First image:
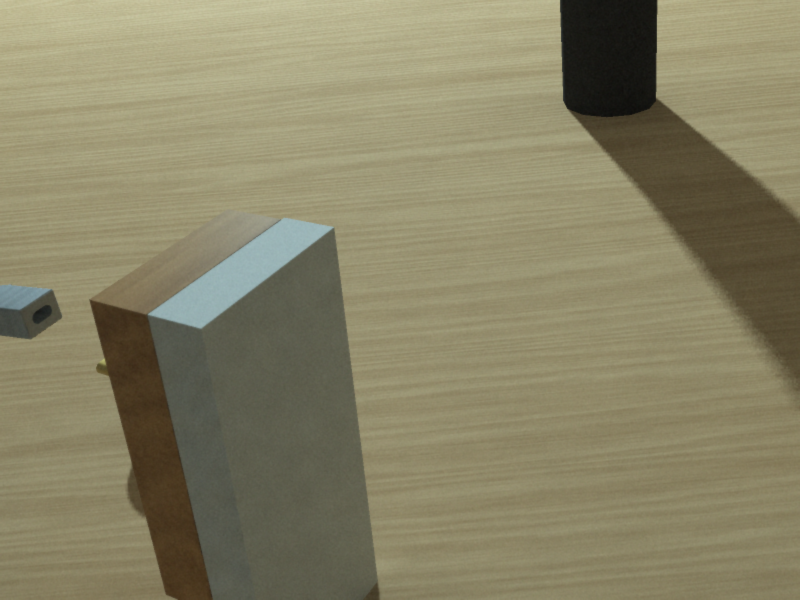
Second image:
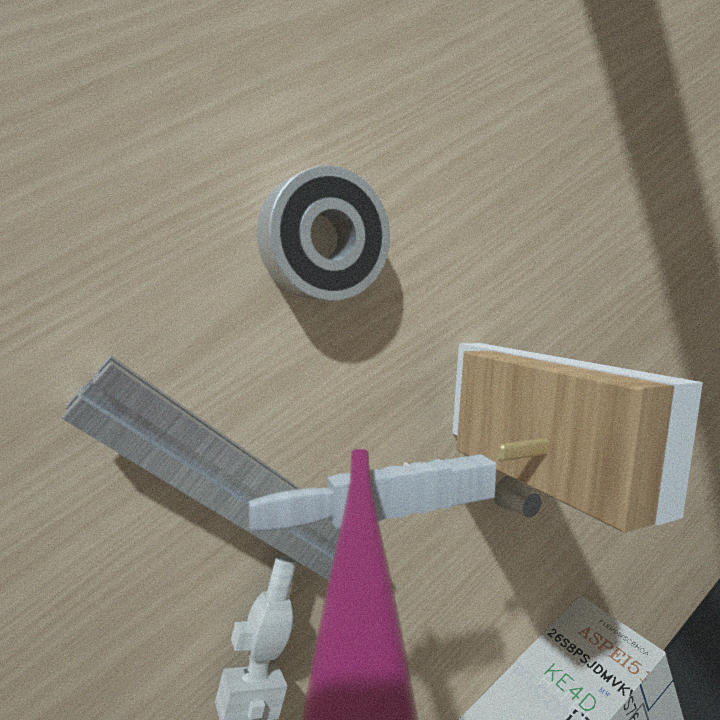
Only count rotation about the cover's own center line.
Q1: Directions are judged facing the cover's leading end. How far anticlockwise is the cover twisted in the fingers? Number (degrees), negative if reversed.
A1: 0
